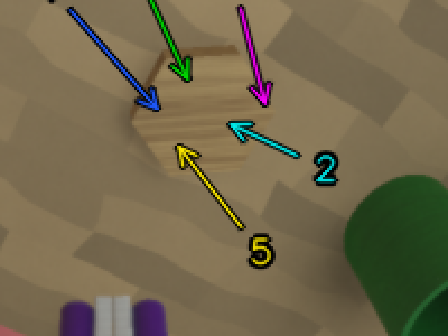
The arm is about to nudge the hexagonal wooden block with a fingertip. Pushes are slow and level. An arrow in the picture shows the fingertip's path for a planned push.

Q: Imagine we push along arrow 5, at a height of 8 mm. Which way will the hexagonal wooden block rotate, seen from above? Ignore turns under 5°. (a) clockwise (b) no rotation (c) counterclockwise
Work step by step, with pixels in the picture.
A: The push goes from [241, 227] to [179, 147].
In the picture, it goes mostly up.
The center of mass is at [202, 111].
The push's line passes left of the center of mass.
Pushing up, left of the center of mass, turns it clockwise.
Answer: a
